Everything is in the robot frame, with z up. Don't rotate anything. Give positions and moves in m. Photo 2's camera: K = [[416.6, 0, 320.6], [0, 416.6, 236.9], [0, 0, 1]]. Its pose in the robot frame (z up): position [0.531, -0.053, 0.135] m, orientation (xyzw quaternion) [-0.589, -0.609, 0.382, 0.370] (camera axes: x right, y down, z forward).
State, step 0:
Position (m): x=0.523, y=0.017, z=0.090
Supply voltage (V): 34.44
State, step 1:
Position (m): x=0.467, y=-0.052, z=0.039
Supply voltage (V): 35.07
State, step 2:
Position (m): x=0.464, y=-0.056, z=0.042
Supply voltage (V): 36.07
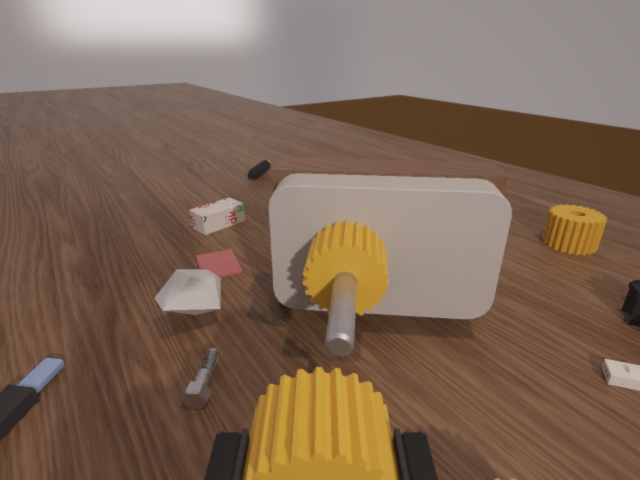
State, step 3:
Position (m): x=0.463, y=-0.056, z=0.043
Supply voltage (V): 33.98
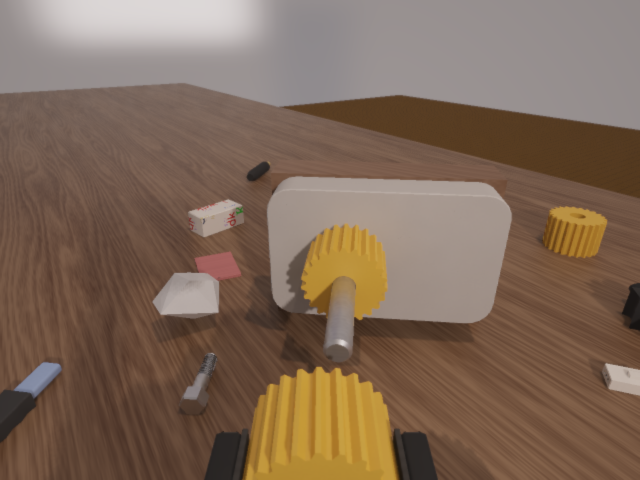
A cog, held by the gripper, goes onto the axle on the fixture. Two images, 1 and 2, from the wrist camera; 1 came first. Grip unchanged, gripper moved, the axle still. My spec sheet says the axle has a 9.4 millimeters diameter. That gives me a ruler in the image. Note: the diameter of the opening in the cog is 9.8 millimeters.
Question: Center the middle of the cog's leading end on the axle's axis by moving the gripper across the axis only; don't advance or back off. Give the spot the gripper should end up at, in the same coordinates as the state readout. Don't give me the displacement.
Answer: x=0.463, y=-0.053, z=0.043

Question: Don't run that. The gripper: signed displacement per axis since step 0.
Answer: x=-0.060, y=-0.073, z=-0.047

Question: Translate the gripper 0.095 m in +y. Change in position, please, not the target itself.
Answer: x=0.000, y=0.095, z=0.000
